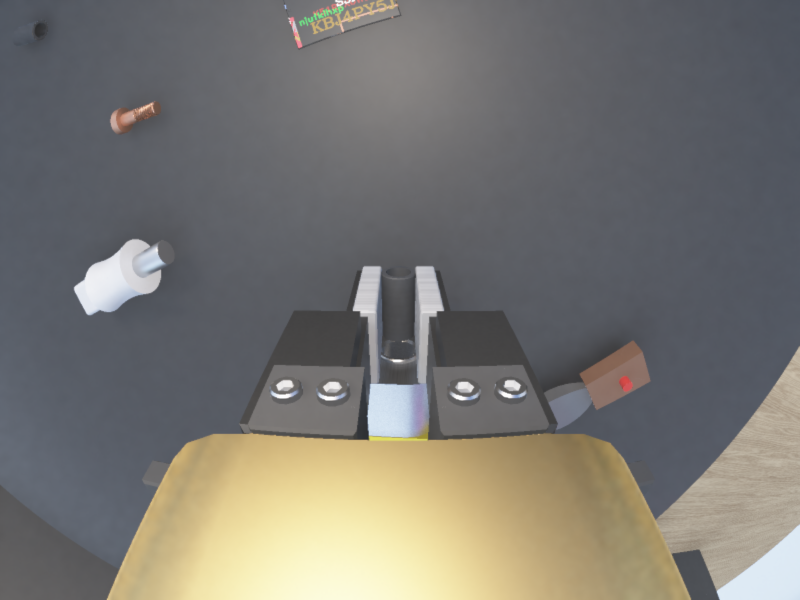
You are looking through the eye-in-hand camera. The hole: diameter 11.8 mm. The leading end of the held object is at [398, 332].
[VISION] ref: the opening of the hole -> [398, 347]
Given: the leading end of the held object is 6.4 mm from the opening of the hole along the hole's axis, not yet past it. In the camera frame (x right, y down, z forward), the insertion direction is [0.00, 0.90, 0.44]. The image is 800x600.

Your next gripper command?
It's lined up and straight, so slide it straight in.
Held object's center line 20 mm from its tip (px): [398, 280]
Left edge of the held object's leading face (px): [382, 332]
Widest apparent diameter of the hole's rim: 32 px
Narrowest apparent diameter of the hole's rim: 18 px
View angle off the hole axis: 57 degrees
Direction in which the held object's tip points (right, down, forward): [0.00, 0.90, 0.44]
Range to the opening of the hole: 13.7 cm
